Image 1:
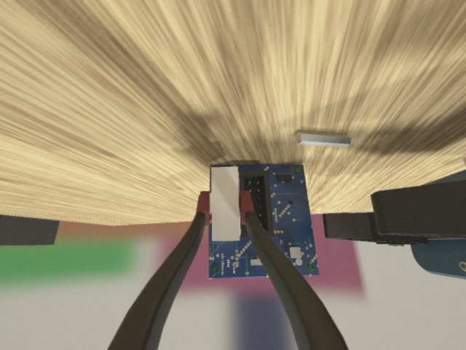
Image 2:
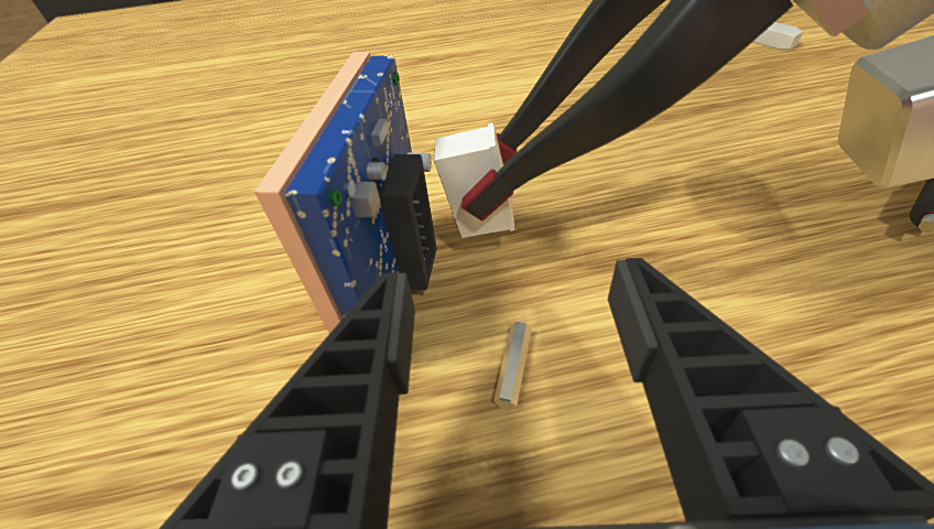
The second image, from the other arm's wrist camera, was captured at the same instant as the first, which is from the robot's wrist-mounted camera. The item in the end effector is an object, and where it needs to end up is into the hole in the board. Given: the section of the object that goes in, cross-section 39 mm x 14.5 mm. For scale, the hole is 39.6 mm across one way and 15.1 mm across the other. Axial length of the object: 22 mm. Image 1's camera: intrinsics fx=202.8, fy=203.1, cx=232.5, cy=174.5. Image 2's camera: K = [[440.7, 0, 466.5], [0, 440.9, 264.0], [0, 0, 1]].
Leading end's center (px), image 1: (228, 203)
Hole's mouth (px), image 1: (255, 202)
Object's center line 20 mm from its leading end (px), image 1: (225, 203)
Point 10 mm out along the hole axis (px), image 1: (257, 199)
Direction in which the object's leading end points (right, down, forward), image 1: [0.07, 0.15, 0.99]
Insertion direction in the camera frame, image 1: [-0.05, 0.33, 0.94]
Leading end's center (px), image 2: (449, 190)
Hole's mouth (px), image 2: (424, 226)
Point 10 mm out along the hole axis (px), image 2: (451, 227)
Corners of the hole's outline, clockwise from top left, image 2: (421, 170), (434, 248), (428, 276), (412, 197)
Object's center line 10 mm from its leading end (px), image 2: (473, 185)
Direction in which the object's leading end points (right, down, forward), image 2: [-0.97, 0.16, 0.18]
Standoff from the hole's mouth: 6.4 mm
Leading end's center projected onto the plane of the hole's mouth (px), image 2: (433, 190)
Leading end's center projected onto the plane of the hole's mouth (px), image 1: (228, 205)

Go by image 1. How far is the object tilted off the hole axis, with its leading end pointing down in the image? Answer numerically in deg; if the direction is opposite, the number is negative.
-11

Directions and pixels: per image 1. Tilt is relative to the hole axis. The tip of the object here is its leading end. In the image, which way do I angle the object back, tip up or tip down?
Tip down

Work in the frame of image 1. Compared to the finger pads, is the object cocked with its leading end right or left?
Right

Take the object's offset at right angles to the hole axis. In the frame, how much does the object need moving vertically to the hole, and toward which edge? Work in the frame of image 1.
2.3 mm, toward the top edge

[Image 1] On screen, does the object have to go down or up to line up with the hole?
Up

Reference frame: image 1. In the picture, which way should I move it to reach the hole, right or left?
right

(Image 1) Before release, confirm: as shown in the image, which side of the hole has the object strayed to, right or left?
Left
